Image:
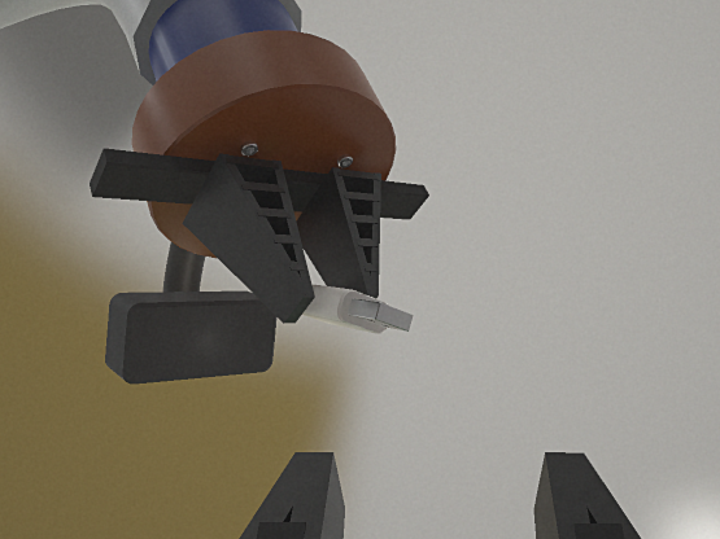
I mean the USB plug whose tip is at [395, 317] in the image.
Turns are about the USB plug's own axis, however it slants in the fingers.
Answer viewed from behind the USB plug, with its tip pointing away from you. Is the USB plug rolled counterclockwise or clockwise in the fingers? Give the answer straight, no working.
Counterclockwise
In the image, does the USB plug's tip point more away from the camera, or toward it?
Toward
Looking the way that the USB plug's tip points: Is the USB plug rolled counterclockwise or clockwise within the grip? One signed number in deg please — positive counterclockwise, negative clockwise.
18
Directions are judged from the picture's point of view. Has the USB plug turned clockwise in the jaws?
Yes
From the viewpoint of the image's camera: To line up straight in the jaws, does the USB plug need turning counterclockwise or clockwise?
Counterclockwise
